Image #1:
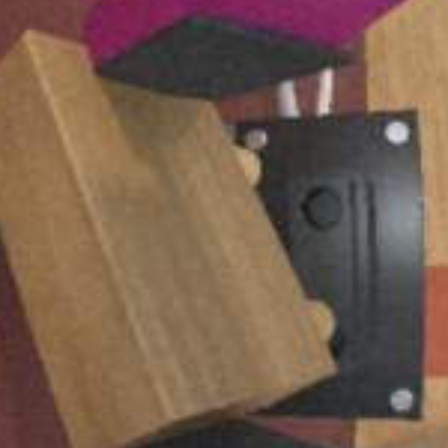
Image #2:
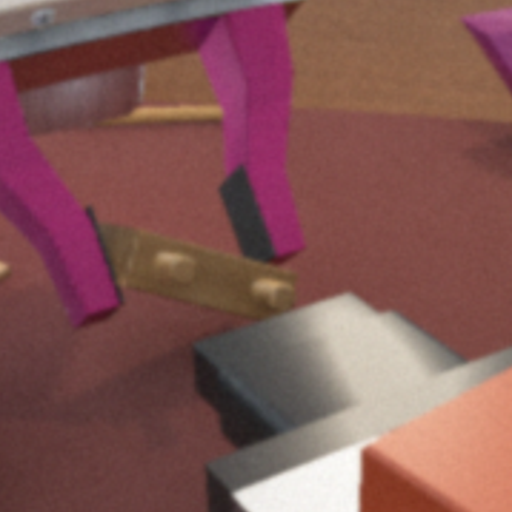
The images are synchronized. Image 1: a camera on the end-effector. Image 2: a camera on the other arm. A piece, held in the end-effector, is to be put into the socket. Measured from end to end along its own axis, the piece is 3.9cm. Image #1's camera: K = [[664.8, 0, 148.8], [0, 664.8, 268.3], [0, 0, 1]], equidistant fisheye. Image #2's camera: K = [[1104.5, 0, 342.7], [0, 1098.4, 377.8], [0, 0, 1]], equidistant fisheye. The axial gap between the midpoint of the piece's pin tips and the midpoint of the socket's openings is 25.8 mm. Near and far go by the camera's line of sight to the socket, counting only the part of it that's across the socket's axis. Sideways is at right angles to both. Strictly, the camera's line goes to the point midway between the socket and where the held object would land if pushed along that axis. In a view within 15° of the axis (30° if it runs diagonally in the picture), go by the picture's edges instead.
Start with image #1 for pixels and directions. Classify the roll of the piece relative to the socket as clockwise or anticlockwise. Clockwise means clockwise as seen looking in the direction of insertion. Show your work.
Across its leading end, its midline runs from (235,154) to (324,344)
Matched to the socket, that would run from (276,136) to (278,353)
So it's rolled about 28° anticlockwise
Answer: Anticlockwise
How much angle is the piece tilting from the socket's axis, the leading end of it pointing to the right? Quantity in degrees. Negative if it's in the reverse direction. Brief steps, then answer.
Leading end at (278,244)
30 mm back along its center line: (118,237)
If it were straight, that would be at (212,258)
The difference has a component of 100.5 px to the left
At about 10.17 px/mm, that's 100.5 / 10.17 = 9.9 mm
Its tail end leans asin(9.9 / 30) = 19° that way, so its leading end points to the right
Answer: 19
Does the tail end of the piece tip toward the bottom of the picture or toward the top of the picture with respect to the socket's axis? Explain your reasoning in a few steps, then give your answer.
Leading end at (278,244)
30 mm back along its center line: (118,237)
If it were straight, that would be at (212,258)
The difference has a component of 18.0 px toward the top of the picture
At about 10.89 px/mm, that's 18.0 / 10.89 = 1.7 mm
Its tail end leans asin(1.7 / 30) = 3° that way, so its leading end points toward the bottom of the picture
Answer: Up
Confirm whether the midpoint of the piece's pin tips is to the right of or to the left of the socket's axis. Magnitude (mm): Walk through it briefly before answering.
Leading end at (278,244), socket at (321,276)
Gap along the axis ≈ 25.8 mm
Pushed straight in, it lands at (308,238)
Its miss has a component of 14.3 px to the left
Scale that way ≈ 5.82 px/mm
Offset = 14.3 / 5.82 = 2.5 mm
Answer: Left, 2.5 mm
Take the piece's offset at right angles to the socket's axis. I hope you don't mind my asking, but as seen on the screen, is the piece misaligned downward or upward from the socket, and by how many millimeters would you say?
Upward, 6.4 mm
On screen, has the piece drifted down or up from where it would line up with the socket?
Up
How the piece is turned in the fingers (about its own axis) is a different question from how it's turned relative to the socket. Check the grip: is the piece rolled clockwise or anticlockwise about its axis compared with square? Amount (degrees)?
Anticlockwise, 30°
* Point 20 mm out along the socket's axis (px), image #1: (303,289)
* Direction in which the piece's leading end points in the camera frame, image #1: [0.66, -0.01, 0.75]
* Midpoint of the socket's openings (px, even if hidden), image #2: (275,341)
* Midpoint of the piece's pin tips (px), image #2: (235,285)
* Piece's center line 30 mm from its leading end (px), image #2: (182,271)
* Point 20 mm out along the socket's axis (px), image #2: (221,296)
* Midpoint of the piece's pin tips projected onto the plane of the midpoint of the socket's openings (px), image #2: (306,341)
